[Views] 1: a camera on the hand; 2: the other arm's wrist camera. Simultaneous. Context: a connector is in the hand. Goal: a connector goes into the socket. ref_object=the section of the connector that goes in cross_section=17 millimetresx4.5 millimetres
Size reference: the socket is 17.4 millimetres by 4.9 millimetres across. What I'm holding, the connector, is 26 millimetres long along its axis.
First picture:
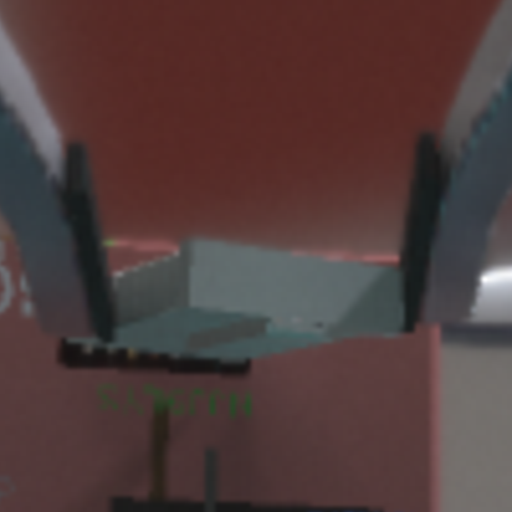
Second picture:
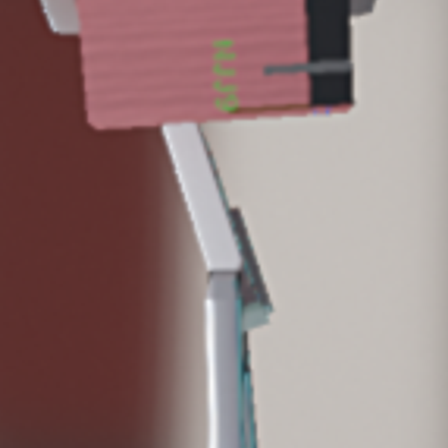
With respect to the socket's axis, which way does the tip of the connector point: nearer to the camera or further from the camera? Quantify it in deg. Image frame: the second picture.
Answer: 26° further
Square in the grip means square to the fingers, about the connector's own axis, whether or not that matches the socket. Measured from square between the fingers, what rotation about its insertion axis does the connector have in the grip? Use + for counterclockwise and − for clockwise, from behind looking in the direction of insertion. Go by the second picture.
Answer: -5°
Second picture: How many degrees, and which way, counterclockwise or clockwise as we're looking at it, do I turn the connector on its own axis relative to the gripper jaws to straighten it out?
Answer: 5 degrees counterclockwise
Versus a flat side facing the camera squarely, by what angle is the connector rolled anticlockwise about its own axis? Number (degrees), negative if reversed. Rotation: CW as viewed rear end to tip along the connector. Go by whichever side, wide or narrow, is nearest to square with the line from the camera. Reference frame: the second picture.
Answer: +3
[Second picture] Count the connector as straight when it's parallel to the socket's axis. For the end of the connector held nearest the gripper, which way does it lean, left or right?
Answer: right
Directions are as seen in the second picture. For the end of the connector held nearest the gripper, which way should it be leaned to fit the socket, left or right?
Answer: left
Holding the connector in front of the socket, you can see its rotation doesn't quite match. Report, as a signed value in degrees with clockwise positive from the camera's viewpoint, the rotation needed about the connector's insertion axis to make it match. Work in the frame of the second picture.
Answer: +3 degrees
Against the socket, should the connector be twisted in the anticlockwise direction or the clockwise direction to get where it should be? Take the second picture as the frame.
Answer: clockwise
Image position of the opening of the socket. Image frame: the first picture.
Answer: (154, 346)
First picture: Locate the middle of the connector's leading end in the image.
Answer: (154, 326)
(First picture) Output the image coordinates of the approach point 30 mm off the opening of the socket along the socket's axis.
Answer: (157, 183)
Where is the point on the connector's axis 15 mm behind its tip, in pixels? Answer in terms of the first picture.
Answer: (233, 305)
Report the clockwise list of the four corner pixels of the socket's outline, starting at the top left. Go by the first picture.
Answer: (58, 315), (251, 325), (250, 376), (56, 366)
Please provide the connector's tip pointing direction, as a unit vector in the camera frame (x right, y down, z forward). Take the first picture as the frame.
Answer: [-0.50, -0.08, 0.86]
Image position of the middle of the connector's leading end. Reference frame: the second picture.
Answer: (188, 139)
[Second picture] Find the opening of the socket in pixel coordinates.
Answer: (185, 107)
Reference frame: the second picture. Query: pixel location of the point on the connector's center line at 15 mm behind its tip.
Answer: (221, 240)
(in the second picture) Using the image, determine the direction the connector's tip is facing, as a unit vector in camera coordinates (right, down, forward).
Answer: [-0.31, -0.92, 0.24]
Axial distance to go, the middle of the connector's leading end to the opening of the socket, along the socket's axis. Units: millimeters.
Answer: 4.4 mm
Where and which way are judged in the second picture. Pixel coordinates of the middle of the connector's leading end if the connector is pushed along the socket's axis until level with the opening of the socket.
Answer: (186, 107)
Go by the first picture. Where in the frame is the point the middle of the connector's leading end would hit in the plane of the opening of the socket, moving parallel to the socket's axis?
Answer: (154, 346)
